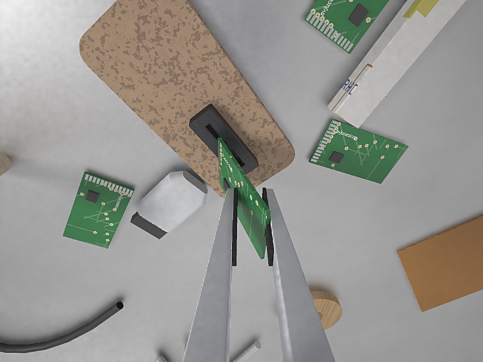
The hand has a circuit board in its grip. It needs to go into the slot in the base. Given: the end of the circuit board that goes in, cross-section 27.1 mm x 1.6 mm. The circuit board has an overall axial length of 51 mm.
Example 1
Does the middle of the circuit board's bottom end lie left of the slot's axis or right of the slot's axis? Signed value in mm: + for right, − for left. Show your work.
Tip at (219, 161), slot at (225, 146)
Gap along the axis ≈ 1.8 mm
Pushed straight in, it lands at (219, 159)
Its miss has a component of 7.3 px left
Scale that way ≈ 2.02 px/mm
Offset = 7.3 / 2.02 = 3.6 mm
Answer: -3.6
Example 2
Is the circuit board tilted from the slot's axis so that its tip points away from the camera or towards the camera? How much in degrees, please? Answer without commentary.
7 degrees towards
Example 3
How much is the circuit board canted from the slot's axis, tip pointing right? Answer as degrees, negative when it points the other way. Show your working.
Tip at (219, 161)
30 mm back along its center line: (243, 200)
If it were straight, that would be at (222, 197)
The difference has a component of 20.7 px right
At about 2.4 px/mm, that's 20.7 / 2.4 = 8.6 mm
Its back end leans asin(8.6 / 30) = 17° that way, so its tip points left
Answer: -17
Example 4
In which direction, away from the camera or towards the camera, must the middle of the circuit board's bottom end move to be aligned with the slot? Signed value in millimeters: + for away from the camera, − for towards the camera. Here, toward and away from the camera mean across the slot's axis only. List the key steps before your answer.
Tip at (219, 161), slot at (225, 146)
Gap along the axis ≈ 1.8 mm
Pushed straight in, it lands at (219, 159)
Its miss has a component of 11.9 px away from the camera
Scale that way ≈ 1.78 px/mm
Offset = 11.9 / 1.78 = 6.7 mm
Answer: -6.7
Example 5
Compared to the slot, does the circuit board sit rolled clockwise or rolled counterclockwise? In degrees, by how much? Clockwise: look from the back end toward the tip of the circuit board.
36 degrees clockwise
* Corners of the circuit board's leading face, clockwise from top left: (217, 138), (220, 137), (221, 181), (218, 182)
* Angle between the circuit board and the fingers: 24 degrees
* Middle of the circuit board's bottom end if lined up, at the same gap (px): (226, 148)
